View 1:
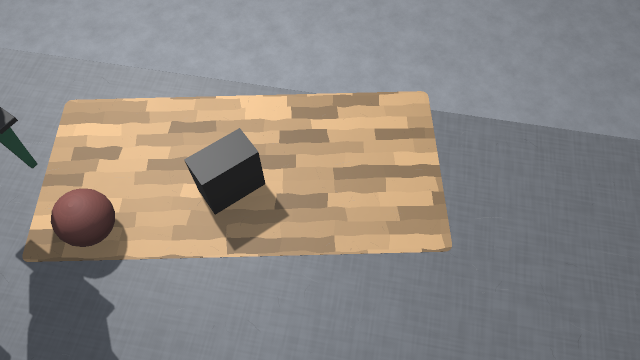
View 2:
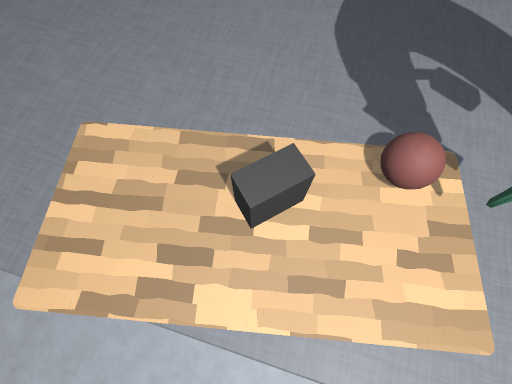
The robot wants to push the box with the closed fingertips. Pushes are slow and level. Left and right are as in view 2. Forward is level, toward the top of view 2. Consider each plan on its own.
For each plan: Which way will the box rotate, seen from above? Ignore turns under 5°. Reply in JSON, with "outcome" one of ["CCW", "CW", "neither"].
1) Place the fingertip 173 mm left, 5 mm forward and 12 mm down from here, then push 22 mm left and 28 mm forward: {"outcome": "CCW"}
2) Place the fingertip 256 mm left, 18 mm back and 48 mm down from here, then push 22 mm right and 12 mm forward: {"outcome": "CCW"}
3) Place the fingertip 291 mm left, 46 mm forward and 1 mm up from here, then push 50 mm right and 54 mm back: {"outcome": "CCW"}
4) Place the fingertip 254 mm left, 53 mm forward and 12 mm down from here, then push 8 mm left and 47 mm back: {"outcome": "CCW"}
